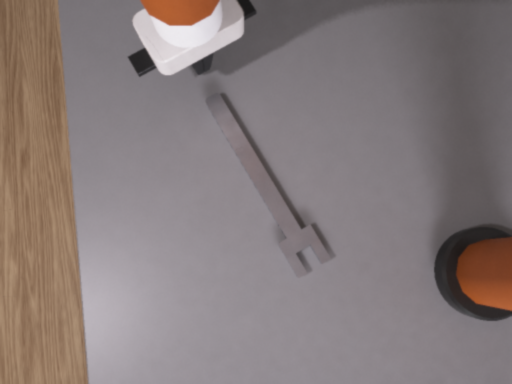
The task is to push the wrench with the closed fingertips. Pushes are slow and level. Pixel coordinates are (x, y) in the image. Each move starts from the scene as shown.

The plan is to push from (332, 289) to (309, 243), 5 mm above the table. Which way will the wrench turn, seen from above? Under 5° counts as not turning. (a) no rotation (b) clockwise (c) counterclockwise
a

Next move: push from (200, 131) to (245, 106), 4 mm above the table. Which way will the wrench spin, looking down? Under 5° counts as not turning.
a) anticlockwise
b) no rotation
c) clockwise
c

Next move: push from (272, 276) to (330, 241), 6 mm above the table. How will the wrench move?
It slides, and turns counterclockwise by about 25° (seen from above).

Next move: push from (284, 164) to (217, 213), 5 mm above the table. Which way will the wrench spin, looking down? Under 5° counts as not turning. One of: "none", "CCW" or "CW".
CCW

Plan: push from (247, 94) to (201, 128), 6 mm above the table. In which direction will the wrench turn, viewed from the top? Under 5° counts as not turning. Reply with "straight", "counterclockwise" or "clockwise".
counterclockwise

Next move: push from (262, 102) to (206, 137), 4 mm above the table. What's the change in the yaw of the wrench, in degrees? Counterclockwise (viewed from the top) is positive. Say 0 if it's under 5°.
19

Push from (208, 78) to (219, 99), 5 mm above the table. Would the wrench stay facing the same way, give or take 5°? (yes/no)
yes

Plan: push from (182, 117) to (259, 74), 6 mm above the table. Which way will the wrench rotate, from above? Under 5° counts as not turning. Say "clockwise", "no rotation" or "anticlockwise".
clockwise

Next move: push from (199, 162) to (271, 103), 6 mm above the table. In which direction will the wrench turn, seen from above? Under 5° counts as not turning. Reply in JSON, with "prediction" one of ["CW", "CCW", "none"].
{"prediction": "CW"}

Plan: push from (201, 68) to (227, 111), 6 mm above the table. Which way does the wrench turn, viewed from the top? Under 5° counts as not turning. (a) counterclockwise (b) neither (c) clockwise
b
